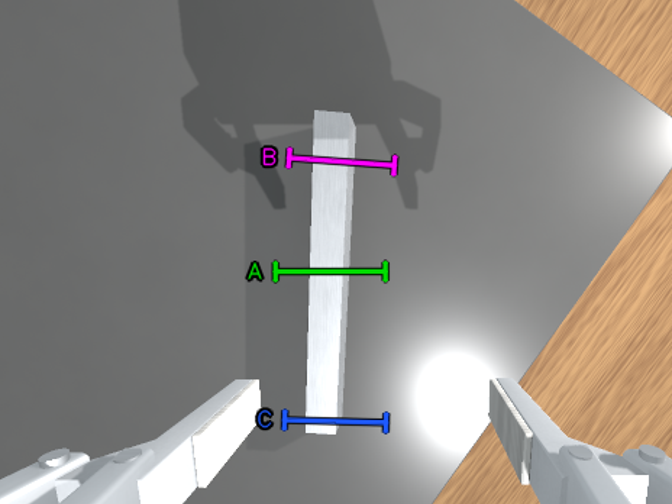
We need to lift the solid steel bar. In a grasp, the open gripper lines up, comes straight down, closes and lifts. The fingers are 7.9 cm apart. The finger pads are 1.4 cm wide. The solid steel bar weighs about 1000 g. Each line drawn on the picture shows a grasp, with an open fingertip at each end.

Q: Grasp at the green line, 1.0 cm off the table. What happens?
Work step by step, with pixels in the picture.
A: Open fingertips: [275, 271] and [385, 271]
Way in: clear.
The fingers overlap it by 1.8 cm from their tips.
Width at the pads: 2.3 cm
Once gripped, the pads press on it about 5° from head-on.
Weight: about 1000 g
Center of mass: [330, 283], 0.8 cm horizontally from the middle of where it's gripped
The pads can hold that.
Answer: It's held firmly, and lifts cleanly.
